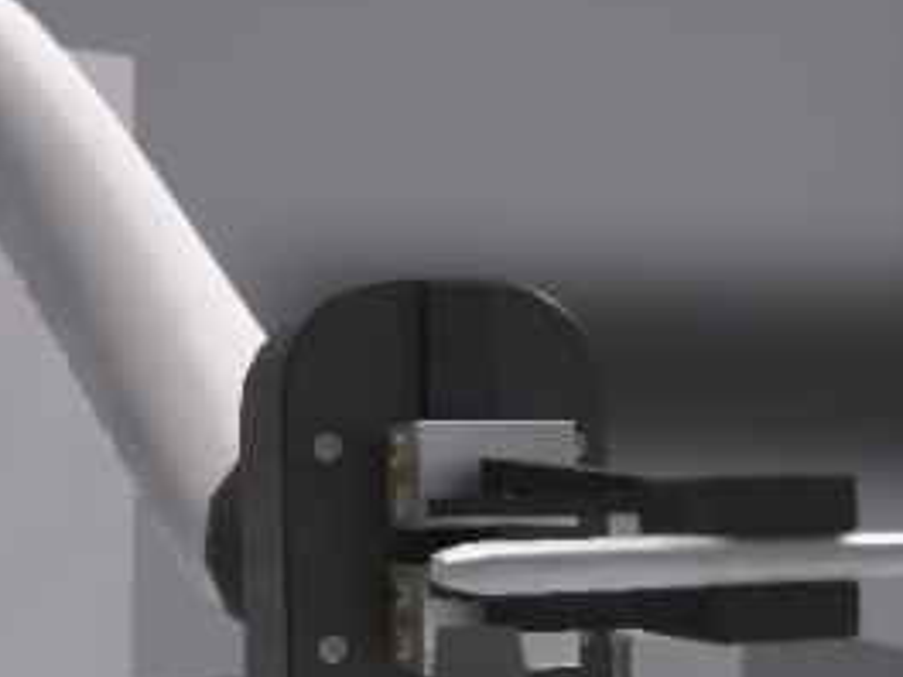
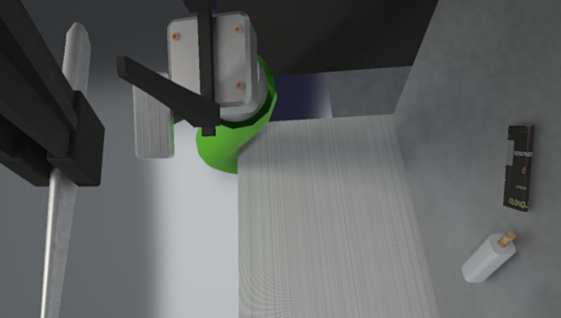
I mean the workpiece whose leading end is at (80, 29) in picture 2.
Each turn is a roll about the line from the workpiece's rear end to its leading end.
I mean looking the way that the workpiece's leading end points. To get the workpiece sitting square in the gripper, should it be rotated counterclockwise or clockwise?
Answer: clockwise
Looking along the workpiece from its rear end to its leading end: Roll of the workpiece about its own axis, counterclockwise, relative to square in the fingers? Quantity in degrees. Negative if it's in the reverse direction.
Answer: 5
